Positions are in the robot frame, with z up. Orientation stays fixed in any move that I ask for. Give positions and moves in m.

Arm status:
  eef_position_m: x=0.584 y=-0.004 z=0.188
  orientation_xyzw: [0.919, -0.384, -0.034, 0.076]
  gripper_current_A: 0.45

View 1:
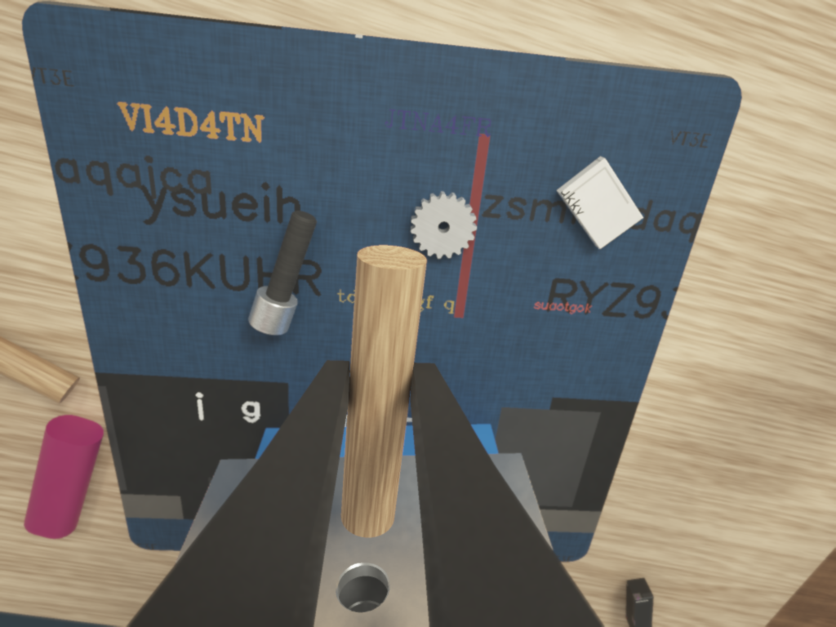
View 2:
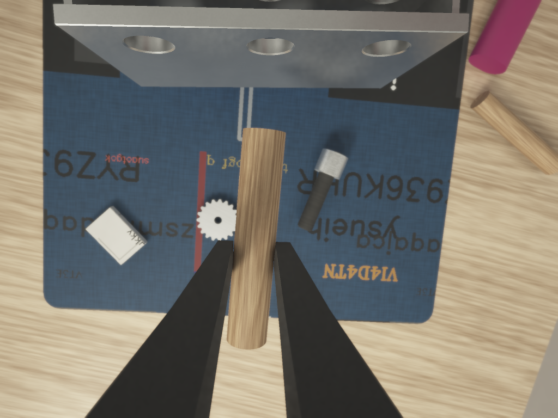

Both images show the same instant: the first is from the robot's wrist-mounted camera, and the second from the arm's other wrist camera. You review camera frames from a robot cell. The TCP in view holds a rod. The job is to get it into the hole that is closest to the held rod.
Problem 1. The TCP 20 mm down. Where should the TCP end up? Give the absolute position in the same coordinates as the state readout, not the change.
x=0.584 y=-0.004 z=0.168
